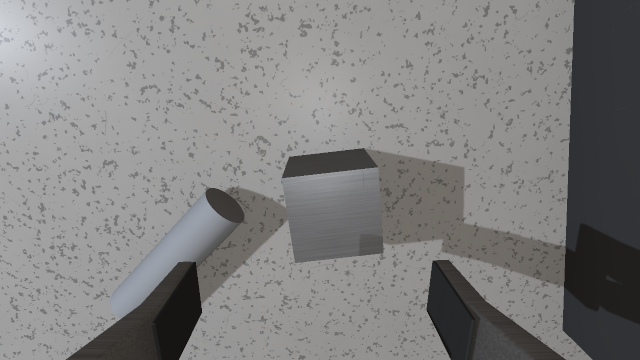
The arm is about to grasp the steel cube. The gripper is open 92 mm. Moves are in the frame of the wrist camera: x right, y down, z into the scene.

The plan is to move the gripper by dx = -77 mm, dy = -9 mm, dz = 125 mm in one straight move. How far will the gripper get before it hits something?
About 70 mm
